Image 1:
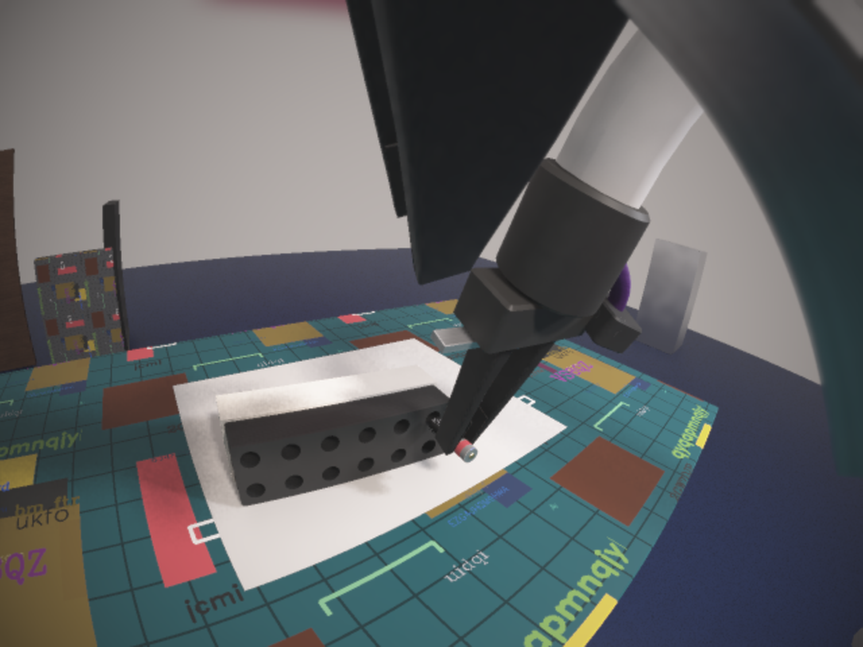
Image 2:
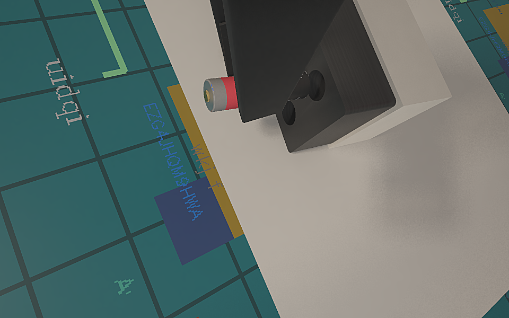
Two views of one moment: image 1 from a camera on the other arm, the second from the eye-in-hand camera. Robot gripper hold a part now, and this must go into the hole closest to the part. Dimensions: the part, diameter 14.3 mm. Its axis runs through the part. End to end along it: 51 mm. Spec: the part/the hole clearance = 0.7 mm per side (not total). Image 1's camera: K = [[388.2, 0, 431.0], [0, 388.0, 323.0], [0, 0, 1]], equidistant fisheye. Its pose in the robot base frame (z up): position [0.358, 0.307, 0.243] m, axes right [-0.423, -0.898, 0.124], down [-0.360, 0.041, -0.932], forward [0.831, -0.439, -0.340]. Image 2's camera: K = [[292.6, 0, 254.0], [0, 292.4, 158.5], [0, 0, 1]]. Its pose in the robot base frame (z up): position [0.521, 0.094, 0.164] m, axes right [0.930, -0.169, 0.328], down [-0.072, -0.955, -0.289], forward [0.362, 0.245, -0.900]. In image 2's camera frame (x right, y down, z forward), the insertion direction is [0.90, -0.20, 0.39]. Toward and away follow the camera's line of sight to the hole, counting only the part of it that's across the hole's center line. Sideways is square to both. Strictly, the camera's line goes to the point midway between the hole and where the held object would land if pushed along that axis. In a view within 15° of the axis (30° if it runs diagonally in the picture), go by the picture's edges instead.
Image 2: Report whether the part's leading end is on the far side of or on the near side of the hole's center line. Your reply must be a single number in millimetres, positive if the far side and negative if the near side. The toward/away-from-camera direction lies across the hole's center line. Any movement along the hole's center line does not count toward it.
1.4
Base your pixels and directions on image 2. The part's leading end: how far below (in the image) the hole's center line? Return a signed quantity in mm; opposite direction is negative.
-1.7
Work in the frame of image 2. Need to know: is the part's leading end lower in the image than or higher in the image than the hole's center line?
higher
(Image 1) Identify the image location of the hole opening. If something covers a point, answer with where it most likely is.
(433, 418)
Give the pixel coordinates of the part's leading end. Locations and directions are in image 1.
(435, 424)
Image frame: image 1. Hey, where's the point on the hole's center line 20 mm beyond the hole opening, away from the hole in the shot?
(445, 430)
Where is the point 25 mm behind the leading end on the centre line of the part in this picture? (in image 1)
(452, 439)
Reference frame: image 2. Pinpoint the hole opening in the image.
(315, 85)
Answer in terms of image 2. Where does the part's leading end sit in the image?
(302, 84)
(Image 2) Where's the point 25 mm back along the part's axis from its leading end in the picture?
(258, 89)
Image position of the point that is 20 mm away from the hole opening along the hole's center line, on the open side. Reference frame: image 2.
(282, 90)
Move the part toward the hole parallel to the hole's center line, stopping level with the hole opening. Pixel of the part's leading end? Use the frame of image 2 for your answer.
(313, 82)
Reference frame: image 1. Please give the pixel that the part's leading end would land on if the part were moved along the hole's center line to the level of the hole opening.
(431, 419)
